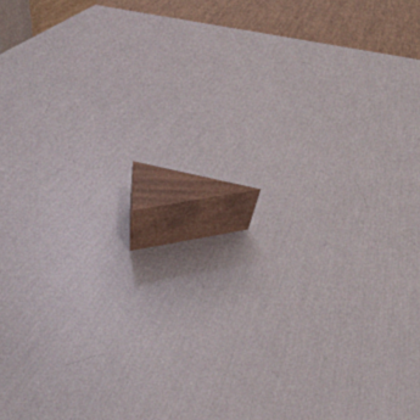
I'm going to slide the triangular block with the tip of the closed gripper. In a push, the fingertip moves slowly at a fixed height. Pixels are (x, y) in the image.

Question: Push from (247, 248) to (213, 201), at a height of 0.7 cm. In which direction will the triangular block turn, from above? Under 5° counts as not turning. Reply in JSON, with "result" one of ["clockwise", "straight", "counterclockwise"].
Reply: {"result": "counterclockwise"}
